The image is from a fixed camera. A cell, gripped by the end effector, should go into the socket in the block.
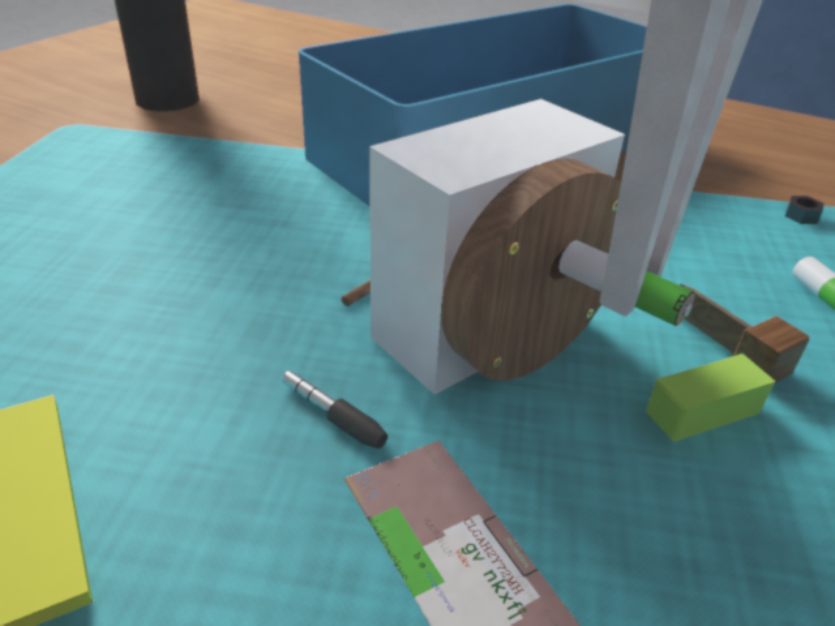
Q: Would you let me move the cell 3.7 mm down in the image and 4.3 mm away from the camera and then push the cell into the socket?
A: No. Tilt the cell's rear end 6 degrees down in the image and 8 degrees toward the camera, pivoting on its tip. Then make that move, and slide it straight in.
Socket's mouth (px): (563, 264)
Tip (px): (568, 256)
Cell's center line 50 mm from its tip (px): (685, 309)
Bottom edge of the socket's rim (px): (553, 279)
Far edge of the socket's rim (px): (571, 268)
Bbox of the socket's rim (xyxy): [551, 247, 576, 280]
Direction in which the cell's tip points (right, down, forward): [-0.74, -0.43, 0.52]
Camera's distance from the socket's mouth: 28.9 cm
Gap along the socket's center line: 2.5 mm
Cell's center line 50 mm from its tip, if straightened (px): (673, 318)
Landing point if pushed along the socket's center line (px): (563, 253)
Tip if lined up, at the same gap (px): (568, 267)
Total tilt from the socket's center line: 10 degrees
